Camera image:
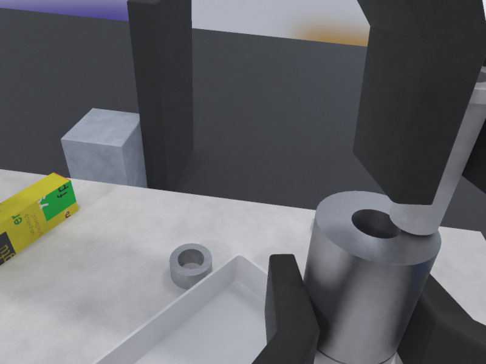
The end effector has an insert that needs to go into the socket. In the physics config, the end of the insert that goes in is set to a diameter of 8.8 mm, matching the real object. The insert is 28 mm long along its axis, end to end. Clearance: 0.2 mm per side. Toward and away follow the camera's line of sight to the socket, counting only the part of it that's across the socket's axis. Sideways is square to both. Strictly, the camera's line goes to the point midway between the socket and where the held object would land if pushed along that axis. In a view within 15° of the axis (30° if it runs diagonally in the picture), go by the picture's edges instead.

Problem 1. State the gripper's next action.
Swing the insert's rear end 5° to the far side, pivoting on its tip. Move the insert 6.0 mm left and 3.8 mm to the near side. Then guide it straight in.

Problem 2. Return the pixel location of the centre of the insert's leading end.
(413, 219)

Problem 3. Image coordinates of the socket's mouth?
(376, 223)

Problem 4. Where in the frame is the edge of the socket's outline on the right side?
(401, 231)

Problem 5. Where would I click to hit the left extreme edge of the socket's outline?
(352, 215)

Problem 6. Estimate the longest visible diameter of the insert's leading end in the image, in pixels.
51 px

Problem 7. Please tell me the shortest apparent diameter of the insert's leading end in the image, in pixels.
28 px

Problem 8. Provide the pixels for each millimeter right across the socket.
5.6

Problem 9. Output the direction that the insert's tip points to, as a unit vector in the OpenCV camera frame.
[-0.01, 0.81, 0.58]

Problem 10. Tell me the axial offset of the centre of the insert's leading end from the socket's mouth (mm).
1.0 mm

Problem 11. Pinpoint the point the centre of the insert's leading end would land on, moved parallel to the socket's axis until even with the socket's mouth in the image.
(412, 223)

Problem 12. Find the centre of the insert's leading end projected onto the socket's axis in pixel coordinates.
(377, 218)
